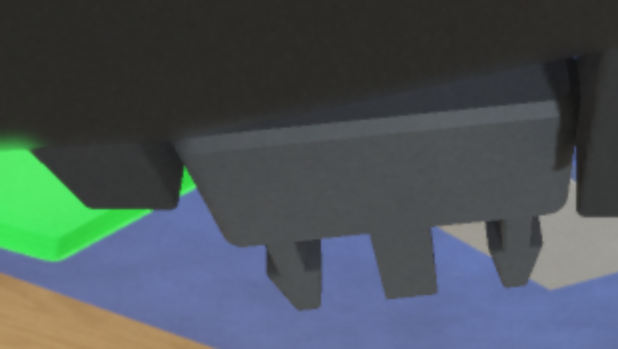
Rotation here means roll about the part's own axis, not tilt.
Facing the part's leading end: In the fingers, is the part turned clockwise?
yes
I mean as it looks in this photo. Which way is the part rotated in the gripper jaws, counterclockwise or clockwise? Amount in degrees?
counterclockwise, 8°
